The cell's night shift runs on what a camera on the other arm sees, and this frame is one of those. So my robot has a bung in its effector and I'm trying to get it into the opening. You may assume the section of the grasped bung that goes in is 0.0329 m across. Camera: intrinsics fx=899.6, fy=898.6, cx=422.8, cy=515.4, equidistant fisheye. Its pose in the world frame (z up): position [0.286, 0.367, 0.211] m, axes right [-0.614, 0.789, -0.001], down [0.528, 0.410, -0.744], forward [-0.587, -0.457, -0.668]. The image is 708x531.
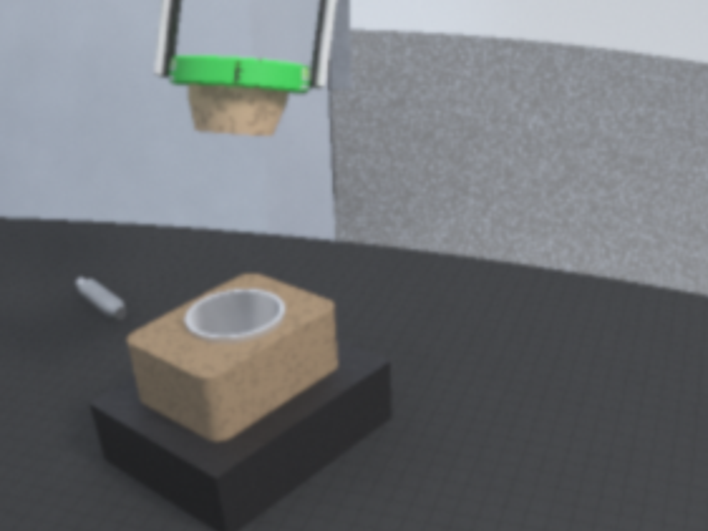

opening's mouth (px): [234, 312]
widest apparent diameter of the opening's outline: 91 px
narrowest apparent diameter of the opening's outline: 43 px
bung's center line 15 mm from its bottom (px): [238, 88]
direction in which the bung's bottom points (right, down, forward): [-0.13, 0.90, 0.41]
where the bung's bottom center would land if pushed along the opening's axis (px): [252, 310]

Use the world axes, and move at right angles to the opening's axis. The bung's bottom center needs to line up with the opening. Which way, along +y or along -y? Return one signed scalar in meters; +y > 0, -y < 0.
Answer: -0.004

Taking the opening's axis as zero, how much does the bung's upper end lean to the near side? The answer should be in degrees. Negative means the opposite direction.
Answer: -15

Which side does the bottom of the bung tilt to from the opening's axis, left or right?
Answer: left

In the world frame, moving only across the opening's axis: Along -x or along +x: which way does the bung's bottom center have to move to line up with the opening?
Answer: +x

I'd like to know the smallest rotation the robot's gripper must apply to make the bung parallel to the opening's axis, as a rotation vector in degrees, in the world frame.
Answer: [-5, 18, 0]

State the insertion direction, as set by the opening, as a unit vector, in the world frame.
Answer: [0.00, 0.00, -1.00]
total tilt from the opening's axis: 19°
